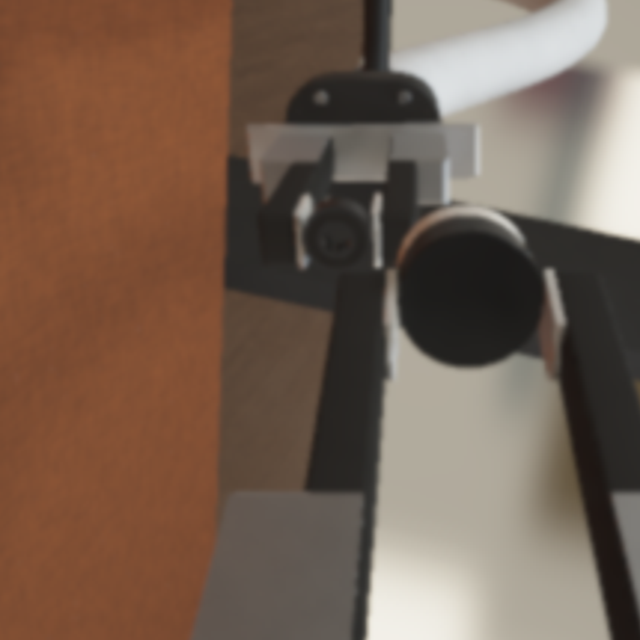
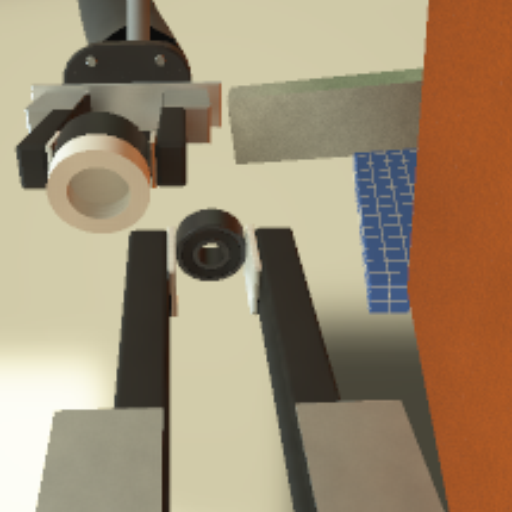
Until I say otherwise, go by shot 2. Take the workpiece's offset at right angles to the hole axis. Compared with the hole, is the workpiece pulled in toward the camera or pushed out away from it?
Pulled in
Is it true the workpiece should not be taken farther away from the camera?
No
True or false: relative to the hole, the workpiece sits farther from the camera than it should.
False
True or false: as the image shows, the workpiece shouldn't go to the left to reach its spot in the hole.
False
